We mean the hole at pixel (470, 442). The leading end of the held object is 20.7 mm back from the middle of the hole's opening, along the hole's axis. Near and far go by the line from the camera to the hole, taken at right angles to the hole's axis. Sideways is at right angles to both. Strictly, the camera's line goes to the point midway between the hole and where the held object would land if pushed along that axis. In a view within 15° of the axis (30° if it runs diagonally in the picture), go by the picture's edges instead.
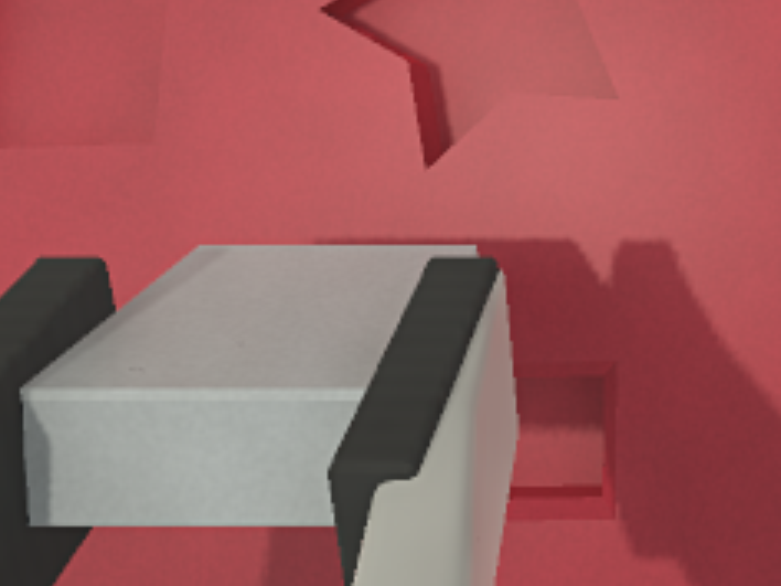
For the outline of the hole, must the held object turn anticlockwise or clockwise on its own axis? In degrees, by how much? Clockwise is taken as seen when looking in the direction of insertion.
2° anticlockwise
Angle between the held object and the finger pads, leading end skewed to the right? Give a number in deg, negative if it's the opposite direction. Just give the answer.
0
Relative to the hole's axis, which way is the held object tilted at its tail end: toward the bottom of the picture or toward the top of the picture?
Down
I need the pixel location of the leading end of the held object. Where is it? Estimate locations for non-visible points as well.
(342, 297)
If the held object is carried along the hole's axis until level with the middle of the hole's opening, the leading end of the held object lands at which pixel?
(408, 280)
